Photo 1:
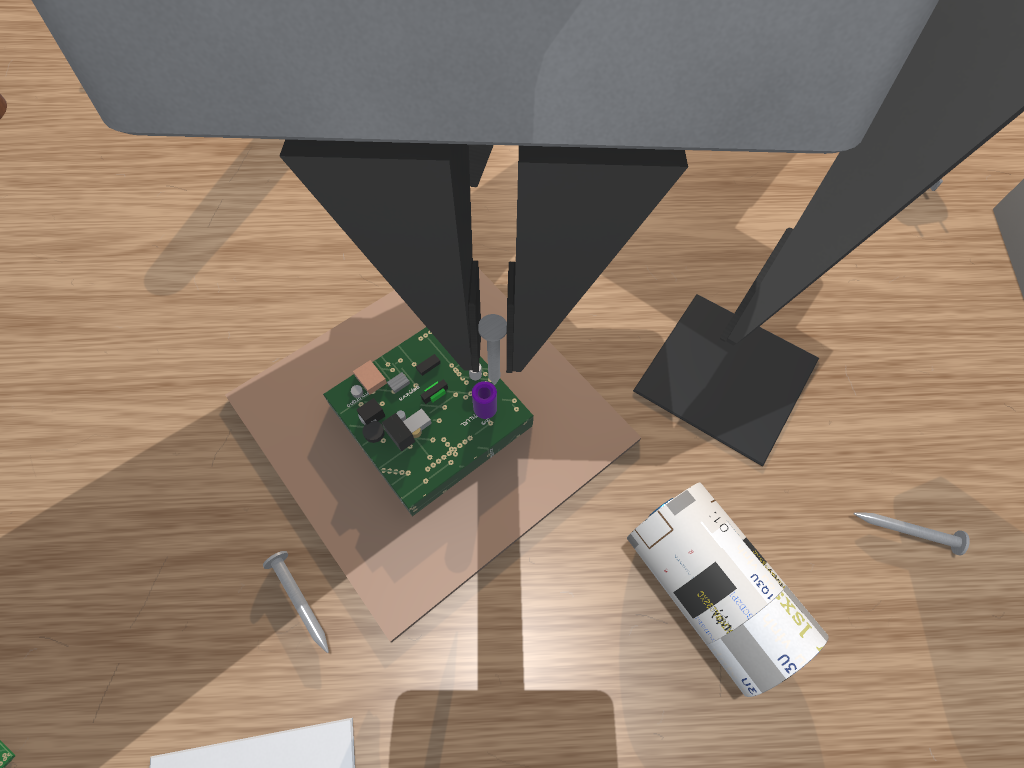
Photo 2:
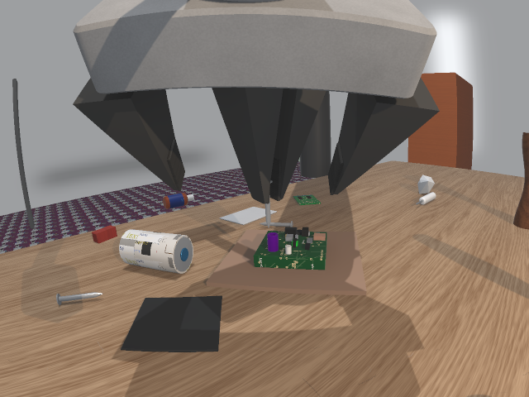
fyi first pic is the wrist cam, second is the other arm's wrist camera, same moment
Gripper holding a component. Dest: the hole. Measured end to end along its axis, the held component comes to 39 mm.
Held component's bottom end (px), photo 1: (494, 384)
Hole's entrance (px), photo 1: (484, 391)
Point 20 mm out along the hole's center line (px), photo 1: (482, 366)
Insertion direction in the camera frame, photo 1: [-0.01, 0.45, 0.89]
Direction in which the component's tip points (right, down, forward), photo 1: [-0.01, 0.45, 0.89]
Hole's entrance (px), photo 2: (272, 234)
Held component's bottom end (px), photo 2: (268, 227)
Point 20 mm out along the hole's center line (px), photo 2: (271, 211)
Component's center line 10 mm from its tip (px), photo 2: (268, 216)
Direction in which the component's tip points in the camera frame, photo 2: [0.05, 0.97, 0.24]
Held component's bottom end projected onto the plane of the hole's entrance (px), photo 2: (269, 235)
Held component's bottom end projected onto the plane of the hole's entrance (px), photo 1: (494, 392)
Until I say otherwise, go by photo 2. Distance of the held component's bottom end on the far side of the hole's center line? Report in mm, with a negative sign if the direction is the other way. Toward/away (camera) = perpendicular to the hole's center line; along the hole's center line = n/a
-2.4
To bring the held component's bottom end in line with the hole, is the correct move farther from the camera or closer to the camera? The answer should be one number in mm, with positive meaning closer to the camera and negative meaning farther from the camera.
-2.4
